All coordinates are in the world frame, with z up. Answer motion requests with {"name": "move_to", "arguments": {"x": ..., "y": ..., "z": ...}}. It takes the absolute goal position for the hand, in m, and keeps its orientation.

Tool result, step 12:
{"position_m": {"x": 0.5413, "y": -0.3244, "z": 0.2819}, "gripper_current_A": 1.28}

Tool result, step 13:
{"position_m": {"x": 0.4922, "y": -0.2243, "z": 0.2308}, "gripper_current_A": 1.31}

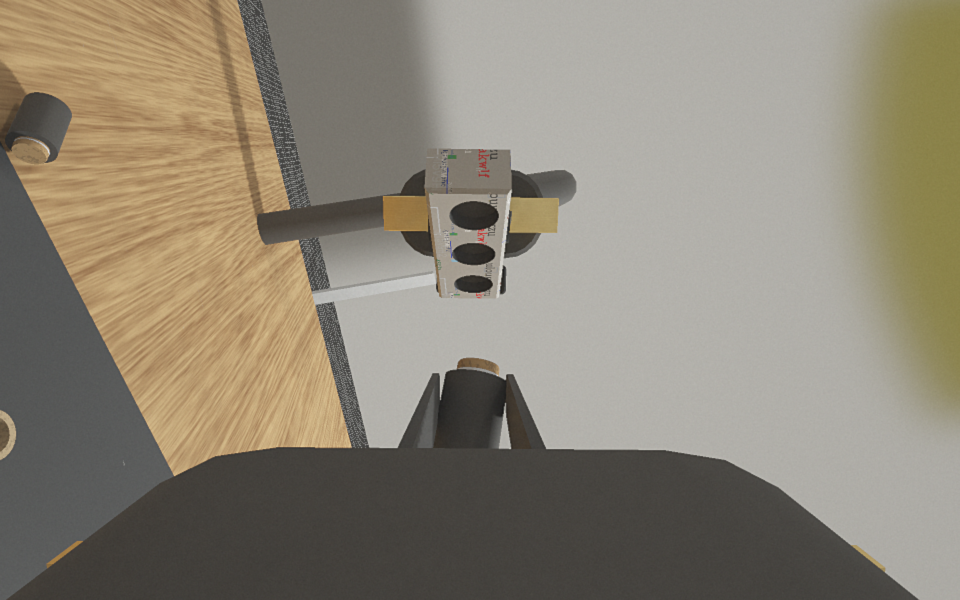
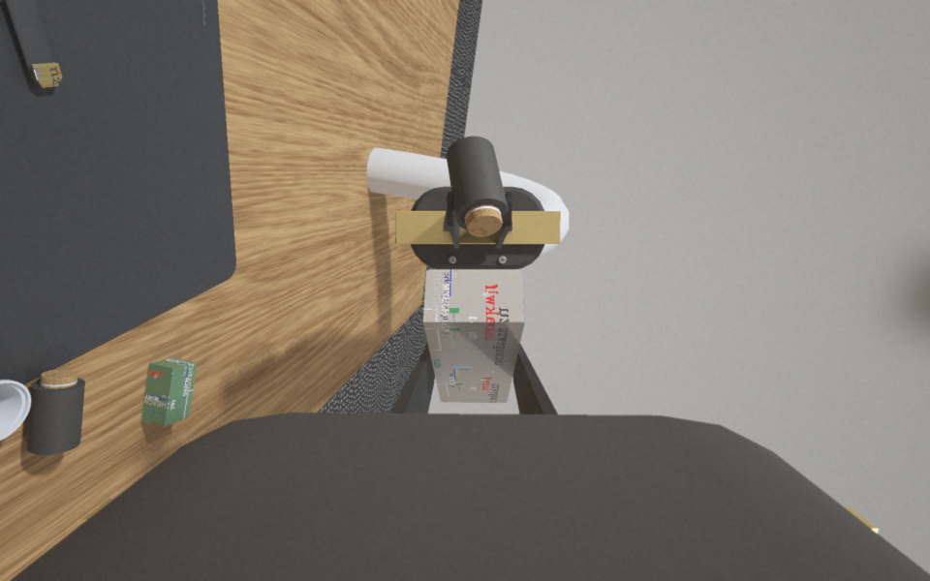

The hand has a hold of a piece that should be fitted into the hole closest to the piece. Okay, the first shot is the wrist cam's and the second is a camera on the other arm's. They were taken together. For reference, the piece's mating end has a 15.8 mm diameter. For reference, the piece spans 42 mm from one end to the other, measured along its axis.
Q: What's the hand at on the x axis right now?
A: 0.4922
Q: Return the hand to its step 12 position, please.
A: {"name": "move_to", "arguments": {"x": 0.5413, "y": -0.3244, "z": 0.2819}}
